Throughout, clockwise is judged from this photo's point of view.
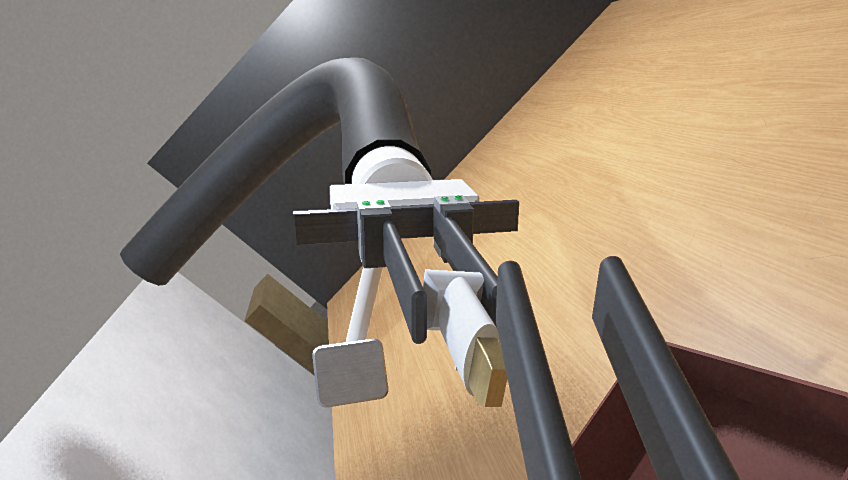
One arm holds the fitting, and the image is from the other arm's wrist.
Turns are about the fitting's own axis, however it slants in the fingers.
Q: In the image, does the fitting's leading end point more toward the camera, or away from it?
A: toward
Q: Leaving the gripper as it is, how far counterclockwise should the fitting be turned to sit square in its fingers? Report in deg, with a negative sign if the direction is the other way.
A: +8
